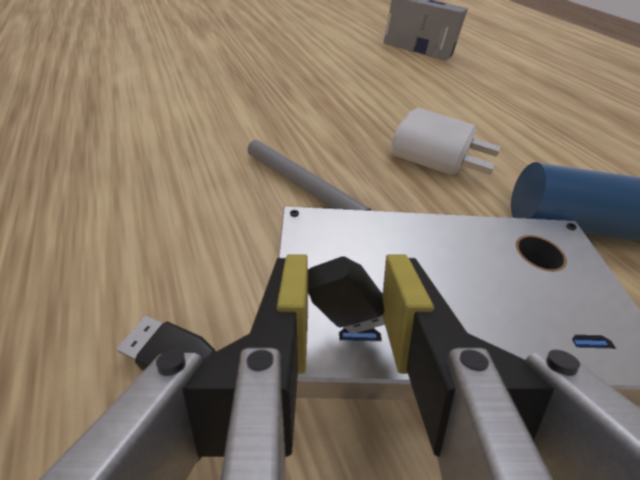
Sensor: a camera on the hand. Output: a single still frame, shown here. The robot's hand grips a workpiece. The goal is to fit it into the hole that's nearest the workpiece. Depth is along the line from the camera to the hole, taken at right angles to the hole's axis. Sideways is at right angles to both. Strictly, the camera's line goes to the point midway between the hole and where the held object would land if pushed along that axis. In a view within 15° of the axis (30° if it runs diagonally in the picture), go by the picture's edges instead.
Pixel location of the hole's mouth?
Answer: [360, 334]
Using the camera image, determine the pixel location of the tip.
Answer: [370, 322]
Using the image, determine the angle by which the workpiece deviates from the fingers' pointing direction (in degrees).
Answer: 71 deg
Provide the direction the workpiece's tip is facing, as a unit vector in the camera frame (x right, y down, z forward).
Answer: [0.49, 0.60, 0.63]
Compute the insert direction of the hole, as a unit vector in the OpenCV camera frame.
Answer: [-0.06, 0.67, 0.74]
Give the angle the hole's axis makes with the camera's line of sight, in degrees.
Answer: 29 deg
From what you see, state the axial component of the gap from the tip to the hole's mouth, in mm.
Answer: 6.5 mm
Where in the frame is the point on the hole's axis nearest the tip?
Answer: [363, 324]
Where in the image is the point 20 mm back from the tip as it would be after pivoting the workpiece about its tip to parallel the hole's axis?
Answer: [383, 287]
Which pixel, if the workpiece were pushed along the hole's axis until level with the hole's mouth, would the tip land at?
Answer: [367, 332]
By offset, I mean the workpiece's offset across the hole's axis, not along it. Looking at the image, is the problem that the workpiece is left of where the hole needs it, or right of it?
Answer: It's right of it.
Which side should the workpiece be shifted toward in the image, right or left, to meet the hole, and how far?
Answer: Left, 2.1 mm
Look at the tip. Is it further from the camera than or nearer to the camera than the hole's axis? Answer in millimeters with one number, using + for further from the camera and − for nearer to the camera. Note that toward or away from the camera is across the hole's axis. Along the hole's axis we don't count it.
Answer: 1.5
